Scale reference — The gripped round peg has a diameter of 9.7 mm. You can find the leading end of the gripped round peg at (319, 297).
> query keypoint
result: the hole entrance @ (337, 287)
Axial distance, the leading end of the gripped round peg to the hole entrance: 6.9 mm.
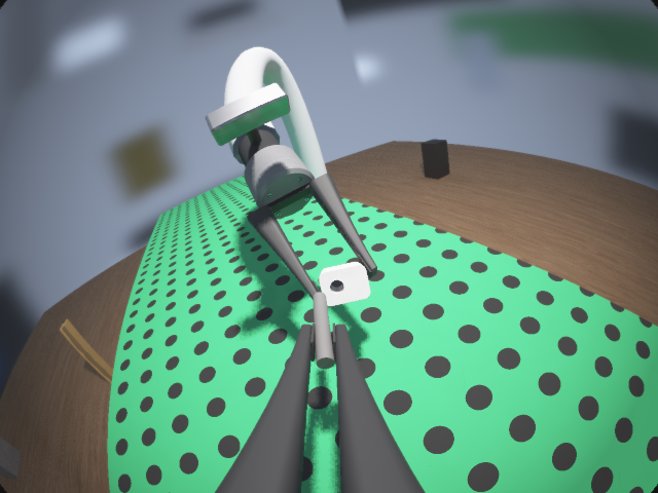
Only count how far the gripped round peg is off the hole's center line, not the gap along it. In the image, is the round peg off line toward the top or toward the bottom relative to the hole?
Toward the bottom
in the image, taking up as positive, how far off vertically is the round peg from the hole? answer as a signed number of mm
-6.6 mm
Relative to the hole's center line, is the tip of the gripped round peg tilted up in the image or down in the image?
Up
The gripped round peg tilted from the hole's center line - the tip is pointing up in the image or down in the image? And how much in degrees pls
Up, 22°
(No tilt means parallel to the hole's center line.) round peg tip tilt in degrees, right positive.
-6
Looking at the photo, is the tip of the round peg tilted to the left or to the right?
To the left.
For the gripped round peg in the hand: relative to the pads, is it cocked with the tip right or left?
Left
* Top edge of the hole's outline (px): (337, 280)
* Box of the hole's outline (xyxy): [330, 280, 344, 293]
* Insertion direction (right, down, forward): [0.02, -0.01, 1.00]
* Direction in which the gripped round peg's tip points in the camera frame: [-0.08, -0.39, 0.92]
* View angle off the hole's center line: 10°
